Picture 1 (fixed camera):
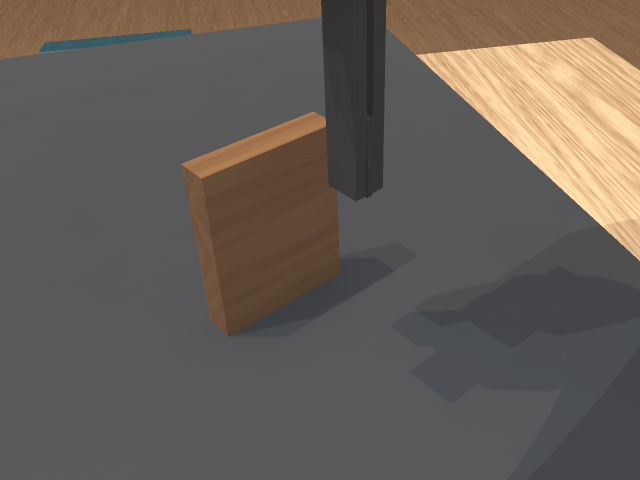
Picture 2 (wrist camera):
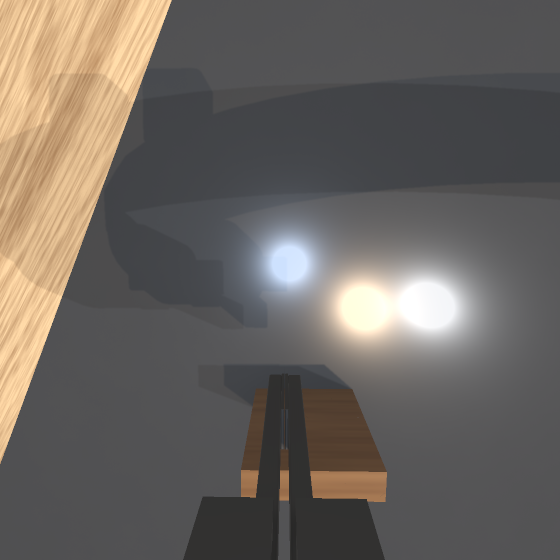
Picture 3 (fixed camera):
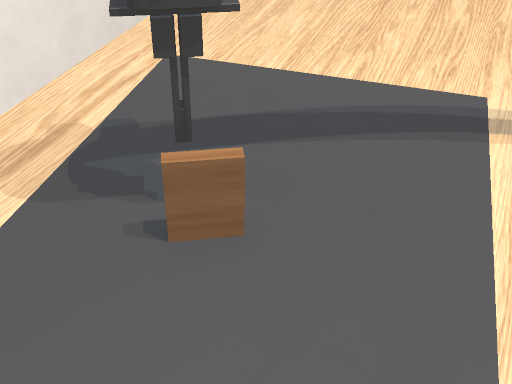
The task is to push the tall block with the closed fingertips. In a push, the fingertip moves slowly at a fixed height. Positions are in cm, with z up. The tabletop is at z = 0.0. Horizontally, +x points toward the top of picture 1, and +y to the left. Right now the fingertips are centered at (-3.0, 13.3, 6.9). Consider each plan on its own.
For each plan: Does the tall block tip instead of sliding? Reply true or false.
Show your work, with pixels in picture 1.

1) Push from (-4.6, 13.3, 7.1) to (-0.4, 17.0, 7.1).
Center of mass: (270, 225)
Path: (355, 208) to (255, 151)
The push is 7.1 cm up, and the edge of the base is 0.7 cm past the center of mass.
Tipping takes table friction over about 0.1, and most tables have more.
Answer: true

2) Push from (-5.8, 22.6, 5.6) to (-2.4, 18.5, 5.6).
Center of mass: (270, 225)
Path: (82, 275) to (218, 213)
The push is 5.6 cm up, and the edge of the base is 3.1 cm past the center of mass.
Tipping takes table friction over about 0.6, and most tables have less.
Answer: false

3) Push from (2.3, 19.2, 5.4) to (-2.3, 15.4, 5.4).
Center of mass: (270, 225)
Path: (215, 158) to (298, 214)
The push is 5.4 cm up, and the edge of the base is 0.7 cm past the center of mass.
Tipping takes table friction over about 0.1, and most tables have more.
Answer: true
